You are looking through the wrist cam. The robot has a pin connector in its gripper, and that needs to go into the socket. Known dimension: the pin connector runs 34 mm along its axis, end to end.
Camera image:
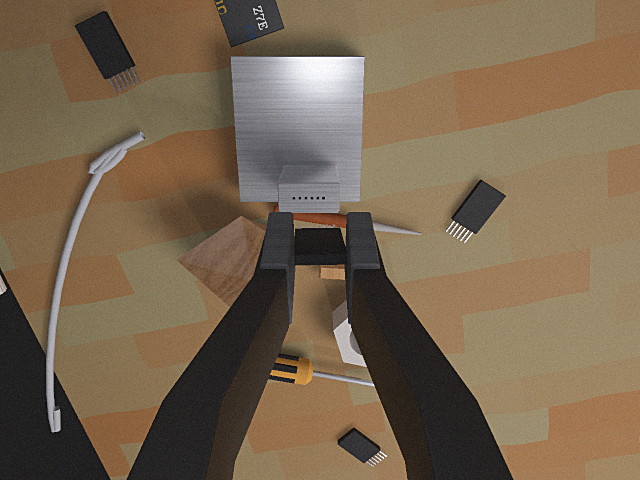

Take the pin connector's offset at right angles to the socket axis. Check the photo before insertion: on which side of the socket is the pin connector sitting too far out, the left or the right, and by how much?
The right, 4 mm
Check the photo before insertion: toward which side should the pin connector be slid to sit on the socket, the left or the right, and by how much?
The left, 4 mm
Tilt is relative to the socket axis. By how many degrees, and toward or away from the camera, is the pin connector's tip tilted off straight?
1.9 degrees, away from the camera.
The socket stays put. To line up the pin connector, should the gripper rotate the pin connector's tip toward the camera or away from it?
Rotate the tip 1.9° toward the camera.
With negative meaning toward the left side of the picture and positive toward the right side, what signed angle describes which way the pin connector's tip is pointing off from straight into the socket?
-2.5°
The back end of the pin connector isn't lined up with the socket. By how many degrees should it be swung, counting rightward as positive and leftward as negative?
-2.5°
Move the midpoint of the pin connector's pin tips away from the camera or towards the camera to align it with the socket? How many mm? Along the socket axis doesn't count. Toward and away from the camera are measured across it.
2 mm towards
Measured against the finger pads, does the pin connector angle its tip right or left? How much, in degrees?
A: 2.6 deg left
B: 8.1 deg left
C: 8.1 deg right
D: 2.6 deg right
A
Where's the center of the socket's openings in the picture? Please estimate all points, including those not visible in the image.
(308, 198)
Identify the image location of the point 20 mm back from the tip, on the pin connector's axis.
(319, 244)
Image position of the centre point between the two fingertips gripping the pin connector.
(319, 241)
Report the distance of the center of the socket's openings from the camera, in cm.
19.6 cm
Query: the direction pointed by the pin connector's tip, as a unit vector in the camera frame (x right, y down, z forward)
[-0.05, -0.34, 0.94]
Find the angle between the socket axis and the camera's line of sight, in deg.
16.6
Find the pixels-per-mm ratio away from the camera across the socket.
2.2
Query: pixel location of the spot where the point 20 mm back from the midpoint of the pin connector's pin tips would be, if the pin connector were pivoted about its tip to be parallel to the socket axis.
(316, 246)
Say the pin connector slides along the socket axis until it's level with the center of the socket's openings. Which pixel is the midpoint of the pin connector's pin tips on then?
(317, 203)
